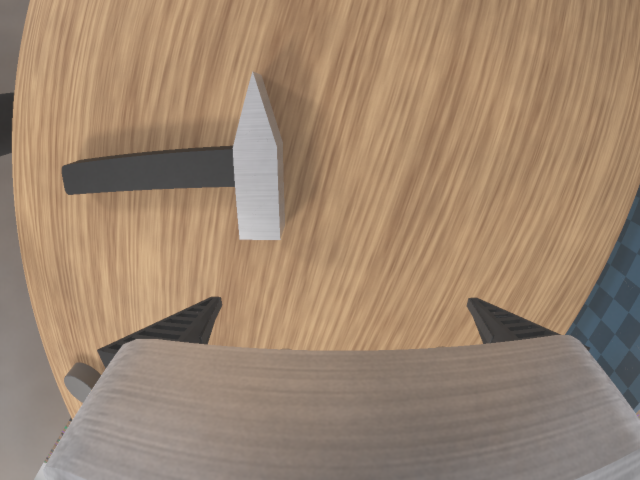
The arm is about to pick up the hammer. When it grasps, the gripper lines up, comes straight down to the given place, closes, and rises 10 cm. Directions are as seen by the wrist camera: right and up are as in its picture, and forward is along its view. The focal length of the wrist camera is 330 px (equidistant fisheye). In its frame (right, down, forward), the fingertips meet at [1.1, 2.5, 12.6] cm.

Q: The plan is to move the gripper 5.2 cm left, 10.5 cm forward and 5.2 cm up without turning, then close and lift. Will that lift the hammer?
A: Yes
